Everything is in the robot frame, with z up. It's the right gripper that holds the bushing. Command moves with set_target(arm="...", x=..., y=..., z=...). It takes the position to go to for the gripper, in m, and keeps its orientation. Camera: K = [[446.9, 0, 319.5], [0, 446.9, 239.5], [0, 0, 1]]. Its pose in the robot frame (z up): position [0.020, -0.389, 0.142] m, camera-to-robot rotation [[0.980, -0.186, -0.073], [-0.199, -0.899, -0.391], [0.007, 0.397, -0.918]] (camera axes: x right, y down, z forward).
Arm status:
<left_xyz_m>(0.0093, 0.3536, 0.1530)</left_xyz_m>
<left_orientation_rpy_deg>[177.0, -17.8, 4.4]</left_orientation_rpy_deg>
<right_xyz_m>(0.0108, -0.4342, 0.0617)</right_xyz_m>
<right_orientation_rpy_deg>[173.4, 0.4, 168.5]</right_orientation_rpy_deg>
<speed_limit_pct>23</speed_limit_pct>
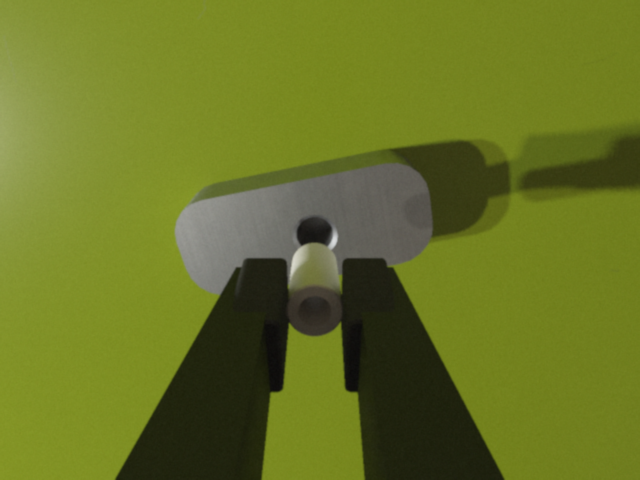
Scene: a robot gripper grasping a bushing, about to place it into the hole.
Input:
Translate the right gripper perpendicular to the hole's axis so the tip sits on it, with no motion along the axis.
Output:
set_target(arm="right", x=0.0102, y=-0.4372, z=0.0617)
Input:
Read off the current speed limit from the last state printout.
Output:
23%
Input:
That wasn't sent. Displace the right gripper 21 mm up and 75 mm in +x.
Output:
set_target(arm="right", x=0.0858, y=-0.4342, z=0.0827)
